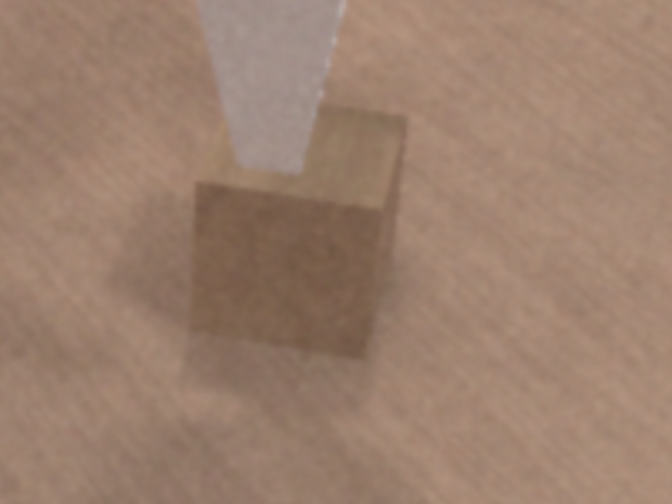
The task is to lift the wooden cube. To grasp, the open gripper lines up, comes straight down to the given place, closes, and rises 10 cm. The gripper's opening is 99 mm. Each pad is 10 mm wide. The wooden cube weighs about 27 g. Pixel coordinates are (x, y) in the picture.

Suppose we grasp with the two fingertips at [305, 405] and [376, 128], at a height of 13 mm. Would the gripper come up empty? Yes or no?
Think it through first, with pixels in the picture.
Way in: clear.
The fingers overlap it by 23 mm from their tips.
Width at the pads: 35 mm
Once gripped, the pads press on it head-on.
Weight: about 27 g
Center of mass: [299, 223], 10 mm horizontally from the middle of where it's gripped
The pads can hold that.
Answer: No
